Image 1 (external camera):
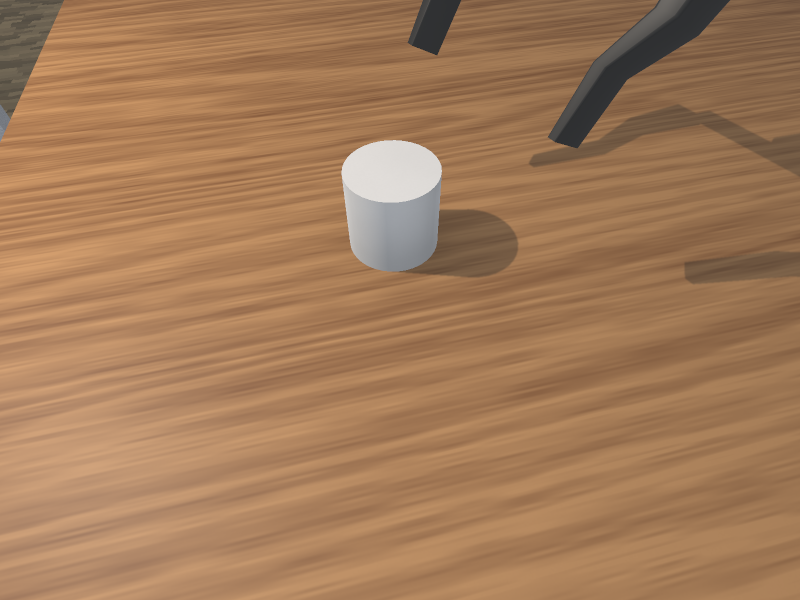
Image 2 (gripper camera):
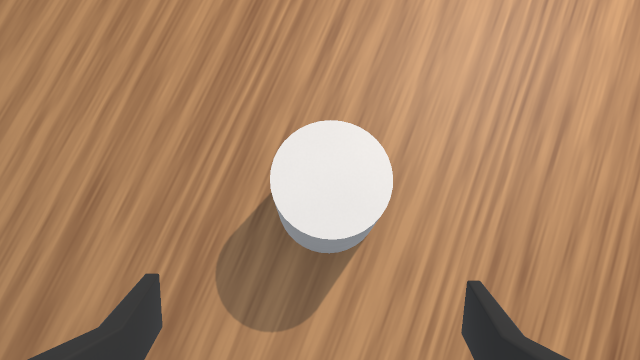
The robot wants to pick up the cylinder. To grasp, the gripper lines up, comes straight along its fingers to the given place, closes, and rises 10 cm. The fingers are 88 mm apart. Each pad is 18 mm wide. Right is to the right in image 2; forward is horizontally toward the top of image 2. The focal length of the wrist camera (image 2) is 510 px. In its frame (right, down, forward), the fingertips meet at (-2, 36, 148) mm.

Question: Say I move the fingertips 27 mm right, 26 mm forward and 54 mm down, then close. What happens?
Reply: It slips out as the fingers close.

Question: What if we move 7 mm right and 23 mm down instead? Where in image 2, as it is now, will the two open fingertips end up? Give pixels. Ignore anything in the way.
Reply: (203, 302) and (465, 308)

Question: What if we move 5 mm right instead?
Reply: (178, 301) and (481, 307)

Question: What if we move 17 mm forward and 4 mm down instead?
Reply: (169, 245) and (456, 251)

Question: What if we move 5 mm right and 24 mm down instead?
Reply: (195, 303) and (457, 309)

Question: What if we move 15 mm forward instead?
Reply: (164, 248) and (460, 255)

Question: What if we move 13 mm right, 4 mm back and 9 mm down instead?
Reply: (211, 316) and (499, 322)
